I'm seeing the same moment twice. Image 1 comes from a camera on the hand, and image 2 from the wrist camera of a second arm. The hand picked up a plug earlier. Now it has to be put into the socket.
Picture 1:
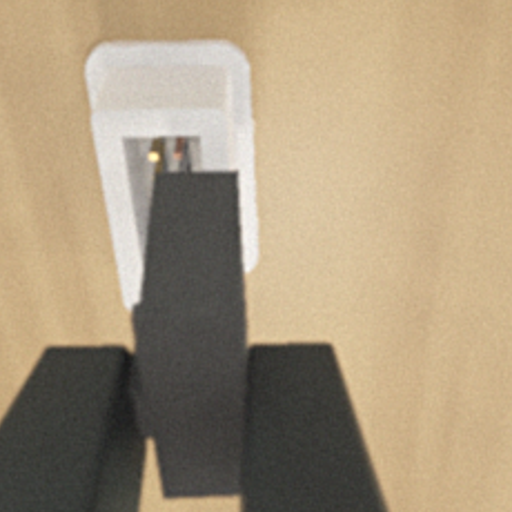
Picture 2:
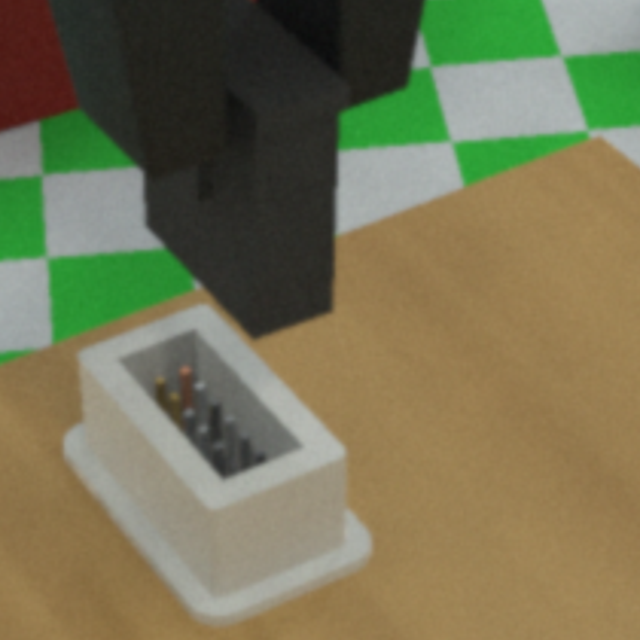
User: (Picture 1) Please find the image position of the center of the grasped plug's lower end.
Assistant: [204, 256]

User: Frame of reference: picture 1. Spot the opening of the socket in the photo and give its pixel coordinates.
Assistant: [170, 219]

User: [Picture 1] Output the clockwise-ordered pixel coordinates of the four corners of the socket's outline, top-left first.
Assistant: [121, 136], [199, 135], [213, 290], [145, 291]

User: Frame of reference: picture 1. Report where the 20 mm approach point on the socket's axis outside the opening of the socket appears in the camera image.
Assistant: [151, 337]

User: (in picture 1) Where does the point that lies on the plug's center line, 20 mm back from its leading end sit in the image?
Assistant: [199, 397]

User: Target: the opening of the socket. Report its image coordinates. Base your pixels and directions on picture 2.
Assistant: [208, 402]

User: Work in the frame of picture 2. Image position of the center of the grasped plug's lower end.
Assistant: [236, 270]

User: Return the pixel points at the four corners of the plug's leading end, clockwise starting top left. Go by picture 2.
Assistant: [144, 228], [221, 202], [333, 314], [253, 343]

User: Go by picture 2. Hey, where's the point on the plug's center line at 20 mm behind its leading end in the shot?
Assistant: [237, 66]

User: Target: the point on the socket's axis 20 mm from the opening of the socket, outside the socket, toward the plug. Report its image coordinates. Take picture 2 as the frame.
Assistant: [198, 210]

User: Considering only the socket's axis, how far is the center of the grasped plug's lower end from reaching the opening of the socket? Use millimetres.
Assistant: 11 mm

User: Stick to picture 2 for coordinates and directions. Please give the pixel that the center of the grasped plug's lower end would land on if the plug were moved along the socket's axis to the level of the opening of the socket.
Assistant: [240, 369]

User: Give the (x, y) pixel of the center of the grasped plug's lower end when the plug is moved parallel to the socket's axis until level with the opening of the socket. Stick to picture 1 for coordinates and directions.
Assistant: [211, 199]

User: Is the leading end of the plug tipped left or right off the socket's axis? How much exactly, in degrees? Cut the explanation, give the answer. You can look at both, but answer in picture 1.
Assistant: left, 2°

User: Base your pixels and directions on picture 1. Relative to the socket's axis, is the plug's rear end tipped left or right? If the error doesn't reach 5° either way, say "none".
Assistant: none

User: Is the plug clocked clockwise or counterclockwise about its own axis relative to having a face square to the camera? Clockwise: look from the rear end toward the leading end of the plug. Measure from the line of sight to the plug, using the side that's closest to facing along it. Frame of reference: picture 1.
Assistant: counterclockwise

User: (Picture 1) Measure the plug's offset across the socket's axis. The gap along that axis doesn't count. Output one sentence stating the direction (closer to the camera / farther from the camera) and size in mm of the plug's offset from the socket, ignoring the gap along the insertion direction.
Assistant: The plug is 3 mm closer to the camera.

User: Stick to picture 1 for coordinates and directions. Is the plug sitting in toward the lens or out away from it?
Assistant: in

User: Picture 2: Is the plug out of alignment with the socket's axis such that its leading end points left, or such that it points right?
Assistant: left

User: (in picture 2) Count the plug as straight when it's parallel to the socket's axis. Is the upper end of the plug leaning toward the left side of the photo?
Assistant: No
